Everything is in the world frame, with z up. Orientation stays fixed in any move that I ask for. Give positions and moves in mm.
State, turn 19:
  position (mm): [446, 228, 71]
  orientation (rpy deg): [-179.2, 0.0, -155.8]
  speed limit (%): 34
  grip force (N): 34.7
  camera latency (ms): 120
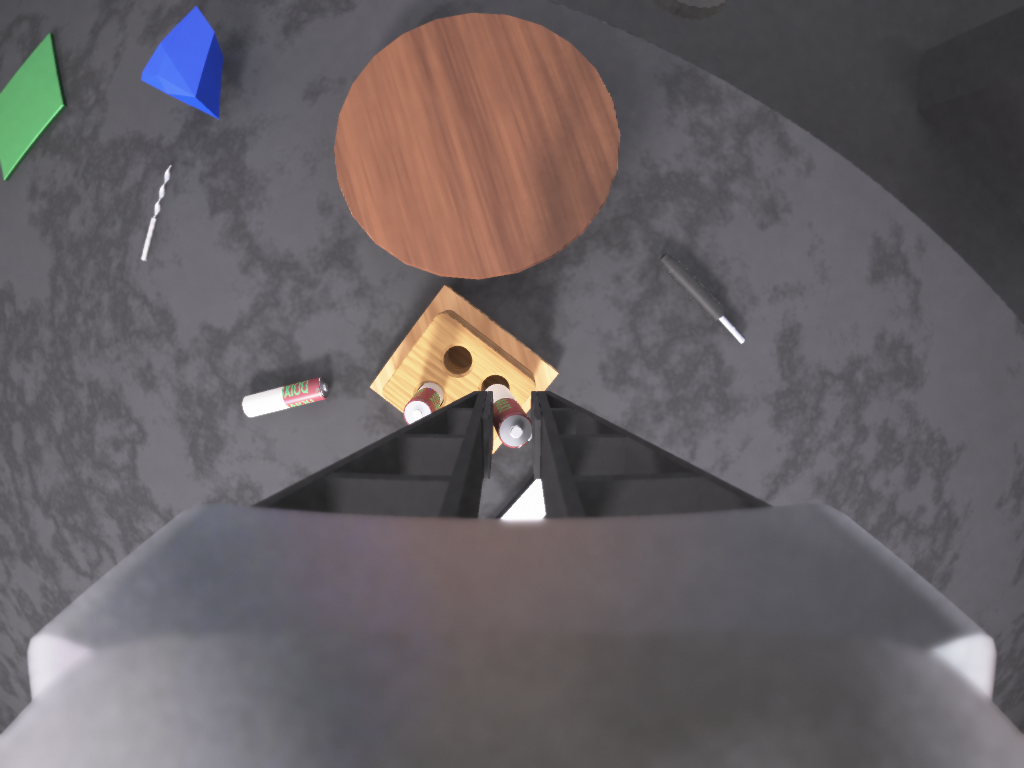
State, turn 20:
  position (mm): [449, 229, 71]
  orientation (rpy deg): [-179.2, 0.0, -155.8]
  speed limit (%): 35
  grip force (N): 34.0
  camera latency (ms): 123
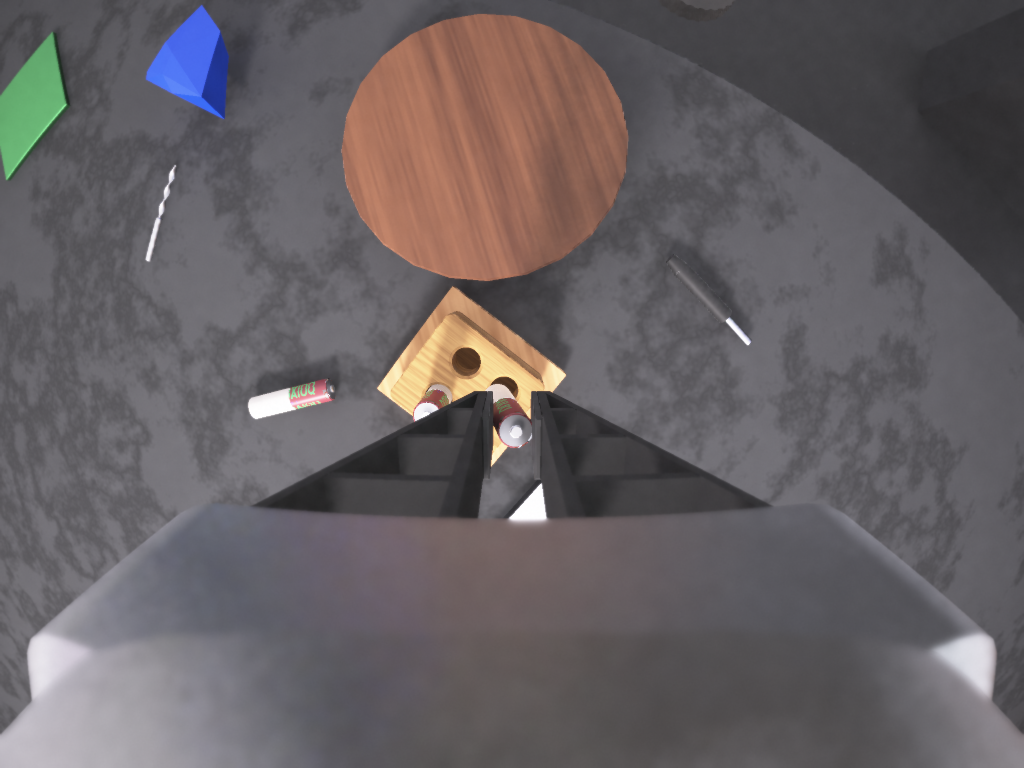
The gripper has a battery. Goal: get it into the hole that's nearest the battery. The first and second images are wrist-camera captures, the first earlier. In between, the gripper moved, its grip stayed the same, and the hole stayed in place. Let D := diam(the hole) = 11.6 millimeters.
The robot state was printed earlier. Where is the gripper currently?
[449, 229, 71]
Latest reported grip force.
34.0 N
